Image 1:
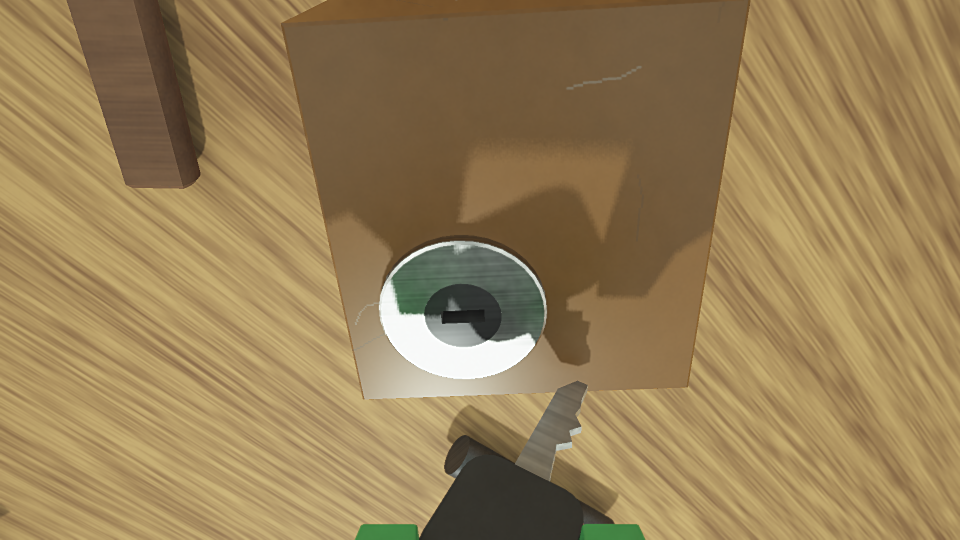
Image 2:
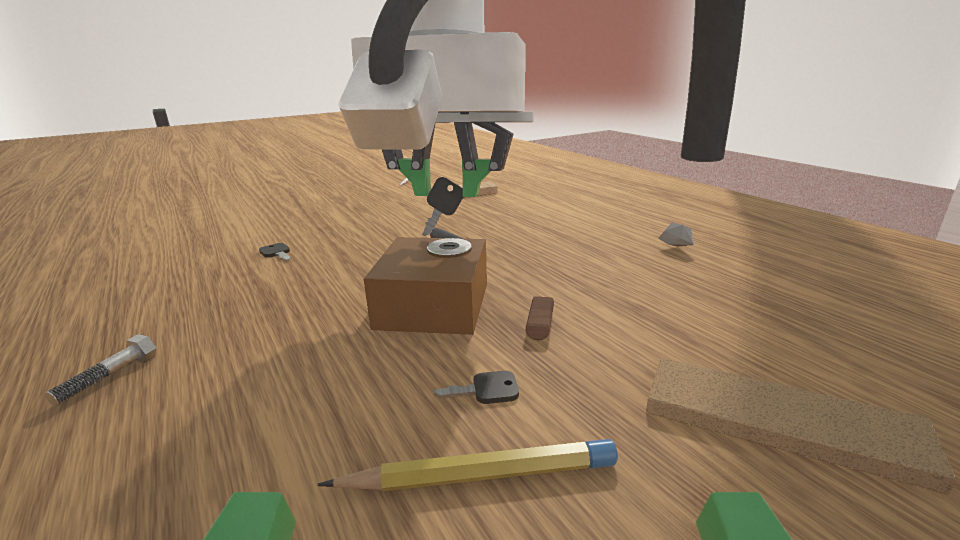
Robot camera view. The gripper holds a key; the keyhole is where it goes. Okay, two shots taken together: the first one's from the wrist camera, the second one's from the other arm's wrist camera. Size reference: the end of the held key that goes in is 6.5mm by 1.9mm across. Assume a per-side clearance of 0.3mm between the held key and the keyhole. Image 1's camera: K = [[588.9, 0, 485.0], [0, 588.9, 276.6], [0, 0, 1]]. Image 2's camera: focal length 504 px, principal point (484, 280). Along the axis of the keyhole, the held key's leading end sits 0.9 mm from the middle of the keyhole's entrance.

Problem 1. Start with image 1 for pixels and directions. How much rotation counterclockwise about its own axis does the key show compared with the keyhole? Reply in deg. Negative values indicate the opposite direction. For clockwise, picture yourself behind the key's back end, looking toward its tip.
-3
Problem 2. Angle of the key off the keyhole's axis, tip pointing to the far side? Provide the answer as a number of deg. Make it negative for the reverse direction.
-13
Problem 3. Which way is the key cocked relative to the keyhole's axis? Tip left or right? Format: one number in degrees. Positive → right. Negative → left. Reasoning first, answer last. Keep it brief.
Tip at (582, 386)
20 mm back along its center line: (529, 484)
If it were straight, that would be at (601, 481)
The difference has a component of 70.4 px left
At about 6.84 px/mm, that's 70.4 / 6.84 = 10.3 mm
Its back end leans asin(10.3 / 20) = 31° that way, so its tip points right
Answer: 31
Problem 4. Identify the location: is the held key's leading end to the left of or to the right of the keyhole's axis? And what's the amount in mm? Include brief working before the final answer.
Tip at (582, 386), keyhole at (462, 316)
Gap along the axis ≈ 0.9 mm
Pushed straight in, it lands at (581, 382)
Its miss has a component of 113.1 px right
Scale that way ≈ 6.01 px/mm
Offset = 113.1 / 6.01 = 18.8 mm
Answer: 18.8 mm right
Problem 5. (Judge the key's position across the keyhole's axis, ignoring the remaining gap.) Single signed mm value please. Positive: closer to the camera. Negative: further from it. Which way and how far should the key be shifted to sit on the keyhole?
15.7
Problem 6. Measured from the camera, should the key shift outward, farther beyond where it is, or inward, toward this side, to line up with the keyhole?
Inward
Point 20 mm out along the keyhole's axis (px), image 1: (456, 404)
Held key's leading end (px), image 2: (423, 235)
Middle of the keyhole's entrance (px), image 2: (449, 245)
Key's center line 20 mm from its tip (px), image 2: (438, 208)
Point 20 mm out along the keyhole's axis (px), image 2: (447, 214)
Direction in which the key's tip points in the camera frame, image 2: [-0.51, 0.83, 0.23]
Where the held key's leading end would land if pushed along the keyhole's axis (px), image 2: (423, 236)
